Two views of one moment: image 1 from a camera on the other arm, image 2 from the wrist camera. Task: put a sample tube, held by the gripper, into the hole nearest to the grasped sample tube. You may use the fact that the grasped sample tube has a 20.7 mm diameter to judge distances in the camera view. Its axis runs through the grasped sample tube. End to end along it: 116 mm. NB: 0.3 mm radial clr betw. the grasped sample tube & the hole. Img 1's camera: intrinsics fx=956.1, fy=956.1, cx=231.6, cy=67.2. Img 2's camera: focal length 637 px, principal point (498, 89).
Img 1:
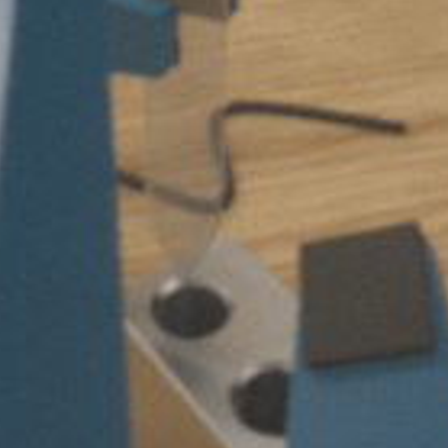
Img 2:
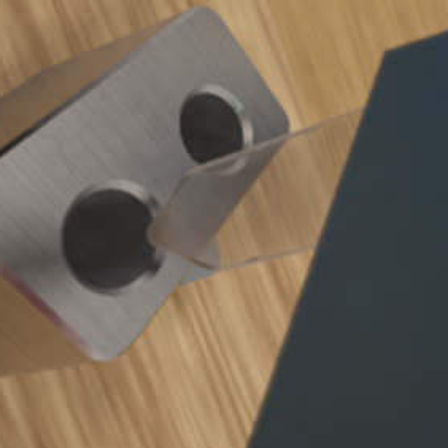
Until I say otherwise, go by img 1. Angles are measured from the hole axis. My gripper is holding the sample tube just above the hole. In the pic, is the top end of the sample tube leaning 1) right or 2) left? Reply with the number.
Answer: 1
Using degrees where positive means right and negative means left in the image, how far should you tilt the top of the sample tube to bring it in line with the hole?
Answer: -2°
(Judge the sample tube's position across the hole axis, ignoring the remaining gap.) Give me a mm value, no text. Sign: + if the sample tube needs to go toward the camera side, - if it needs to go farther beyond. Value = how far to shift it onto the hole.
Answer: 1
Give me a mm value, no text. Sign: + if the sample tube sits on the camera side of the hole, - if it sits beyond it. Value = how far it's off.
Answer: -1
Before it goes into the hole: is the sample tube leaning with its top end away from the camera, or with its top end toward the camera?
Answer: away
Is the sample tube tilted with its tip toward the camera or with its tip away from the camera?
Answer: It's tilted 5° with its tip toward the camera.
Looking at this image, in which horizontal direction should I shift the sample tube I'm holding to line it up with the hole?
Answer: To the right.
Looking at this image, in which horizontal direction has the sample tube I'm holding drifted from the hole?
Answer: To the left.
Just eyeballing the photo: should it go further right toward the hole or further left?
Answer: It should go further right.
